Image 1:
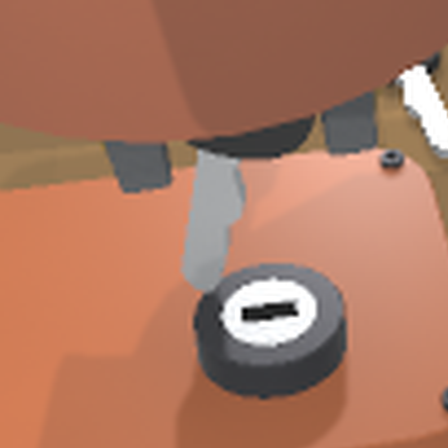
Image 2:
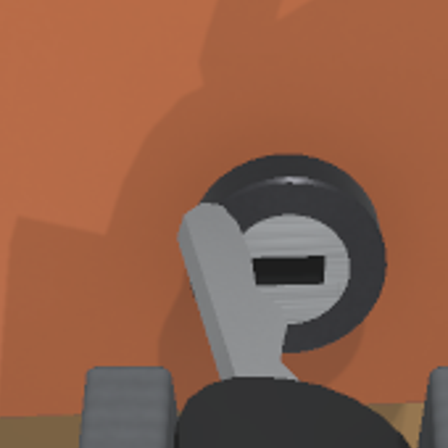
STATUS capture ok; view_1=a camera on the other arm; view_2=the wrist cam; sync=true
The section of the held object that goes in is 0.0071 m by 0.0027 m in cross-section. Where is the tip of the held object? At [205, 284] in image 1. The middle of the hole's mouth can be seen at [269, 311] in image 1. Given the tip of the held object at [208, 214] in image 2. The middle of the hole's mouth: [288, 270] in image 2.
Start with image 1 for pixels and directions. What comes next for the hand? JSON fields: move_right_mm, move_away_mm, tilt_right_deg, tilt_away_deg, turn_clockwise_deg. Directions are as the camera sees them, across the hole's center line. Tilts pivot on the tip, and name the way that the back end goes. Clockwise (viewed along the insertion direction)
{"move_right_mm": 8.4, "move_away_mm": -6.8, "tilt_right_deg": -11, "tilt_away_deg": 8, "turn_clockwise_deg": -17}

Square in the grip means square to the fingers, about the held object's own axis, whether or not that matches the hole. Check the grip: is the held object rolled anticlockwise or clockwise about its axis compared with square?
Clockwise
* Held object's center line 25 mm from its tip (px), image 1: [225, 164]
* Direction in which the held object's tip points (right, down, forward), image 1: [-0.26, 0.70, 0.66]
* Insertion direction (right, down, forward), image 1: [-0.05, 0.79, 0.62]
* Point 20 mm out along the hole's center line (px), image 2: [300, 371]
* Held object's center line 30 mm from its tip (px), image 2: [275, 406]
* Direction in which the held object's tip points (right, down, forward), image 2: [-0.24, -0.63, 0.73]
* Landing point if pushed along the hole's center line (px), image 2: [208, 212]
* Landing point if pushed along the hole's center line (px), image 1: [206, 286]

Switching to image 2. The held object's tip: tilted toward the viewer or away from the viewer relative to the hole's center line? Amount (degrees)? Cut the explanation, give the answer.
Toward, 9 degrees

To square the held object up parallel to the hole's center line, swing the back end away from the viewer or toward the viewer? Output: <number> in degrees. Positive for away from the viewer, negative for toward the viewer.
-9
